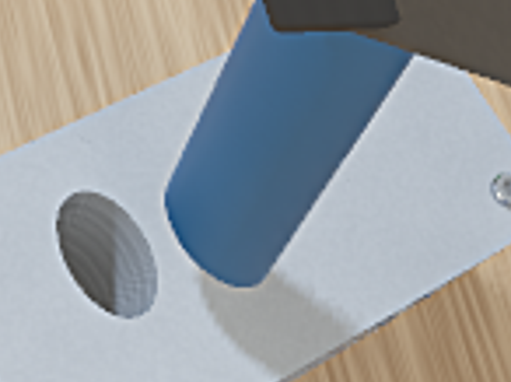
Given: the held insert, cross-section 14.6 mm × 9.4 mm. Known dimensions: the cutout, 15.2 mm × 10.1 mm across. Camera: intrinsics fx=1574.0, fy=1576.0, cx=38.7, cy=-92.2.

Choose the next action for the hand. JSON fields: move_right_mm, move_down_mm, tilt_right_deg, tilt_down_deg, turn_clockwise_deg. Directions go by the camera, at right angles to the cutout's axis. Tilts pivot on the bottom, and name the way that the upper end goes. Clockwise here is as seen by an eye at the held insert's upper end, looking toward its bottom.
{"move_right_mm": -9.0, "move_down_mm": 0.1, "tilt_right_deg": 7, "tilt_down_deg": 4, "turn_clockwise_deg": 2}

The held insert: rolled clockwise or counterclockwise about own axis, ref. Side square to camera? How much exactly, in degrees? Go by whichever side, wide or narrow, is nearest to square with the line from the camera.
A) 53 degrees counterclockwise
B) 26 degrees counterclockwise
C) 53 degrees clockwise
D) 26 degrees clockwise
D

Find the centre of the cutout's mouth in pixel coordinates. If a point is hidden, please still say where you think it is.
[107, 253]

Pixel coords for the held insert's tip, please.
[217, 228]

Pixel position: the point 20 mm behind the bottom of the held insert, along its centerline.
[265, 143]

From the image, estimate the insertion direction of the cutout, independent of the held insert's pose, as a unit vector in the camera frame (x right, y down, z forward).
[-0.26, 0.50, 0.83]

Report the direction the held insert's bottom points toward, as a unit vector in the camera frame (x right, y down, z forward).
[-0.14, 0.57, 0.81]

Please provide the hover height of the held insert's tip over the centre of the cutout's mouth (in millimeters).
10.4

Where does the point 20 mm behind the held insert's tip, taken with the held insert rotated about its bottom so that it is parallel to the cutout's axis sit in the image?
[291, 158]

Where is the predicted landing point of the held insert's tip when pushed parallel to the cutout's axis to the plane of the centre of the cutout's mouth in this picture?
[184, 259]

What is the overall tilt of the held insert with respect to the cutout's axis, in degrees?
8
